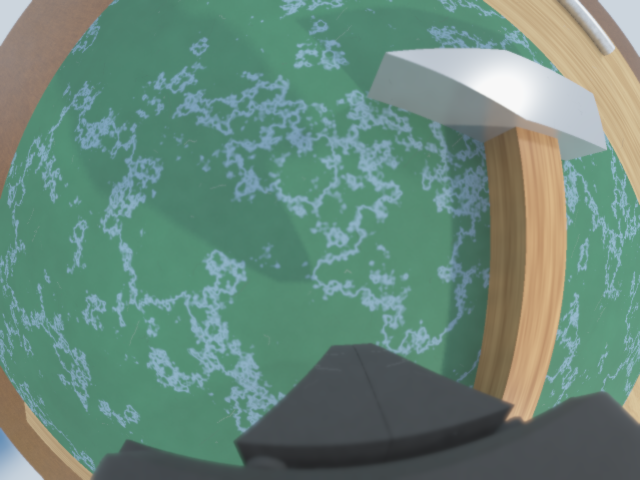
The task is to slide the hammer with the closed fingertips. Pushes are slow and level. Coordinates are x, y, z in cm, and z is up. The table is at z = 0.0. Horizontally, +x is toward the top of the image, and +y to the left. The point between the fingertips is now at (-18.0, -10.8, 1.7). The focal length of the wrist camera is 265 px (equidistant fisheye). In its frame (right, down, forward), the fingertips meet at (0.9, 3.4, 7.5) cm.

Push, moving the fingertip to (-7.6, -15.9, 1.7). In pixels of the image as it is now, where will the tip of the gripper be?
(476, 57)

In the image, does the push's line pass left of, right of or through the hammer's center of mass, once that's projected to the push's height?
Left of it

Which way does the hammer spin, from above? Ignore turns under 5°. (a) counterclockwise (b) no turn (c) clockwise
c

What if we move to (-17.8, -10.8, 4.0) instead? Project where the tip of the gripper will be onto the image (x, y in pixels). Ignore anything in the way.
(364, 387)
